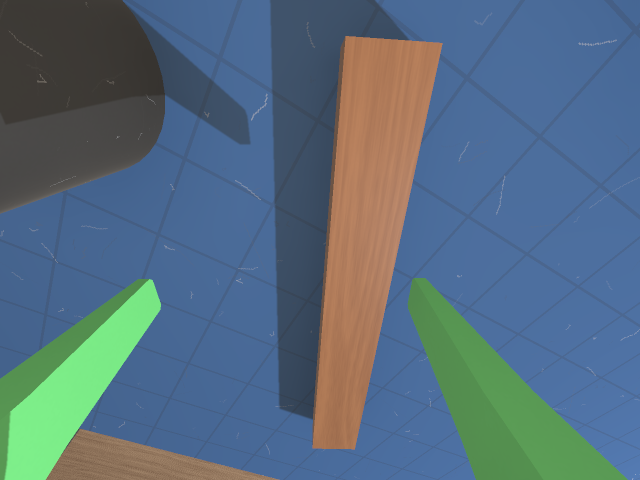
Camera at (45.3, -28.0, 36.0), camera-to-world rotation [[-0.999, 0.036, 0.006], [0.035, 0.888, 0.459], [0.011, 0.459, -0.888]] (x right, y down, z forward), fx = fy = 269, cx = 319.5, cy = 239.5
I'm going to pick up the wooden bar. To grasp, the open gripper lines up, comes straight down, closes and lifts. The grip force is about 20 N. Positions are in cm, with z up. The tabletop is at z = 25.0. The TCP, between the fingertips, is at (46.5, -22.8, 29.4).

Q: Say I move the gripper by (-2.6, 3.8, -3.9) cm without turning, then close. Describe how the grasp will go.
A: It's held firmly, and lifts cleanly.

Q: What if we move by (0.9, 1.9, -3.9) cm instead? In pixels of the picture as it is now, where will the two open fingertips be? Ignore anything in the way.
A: (195, 272) and (361, 272)
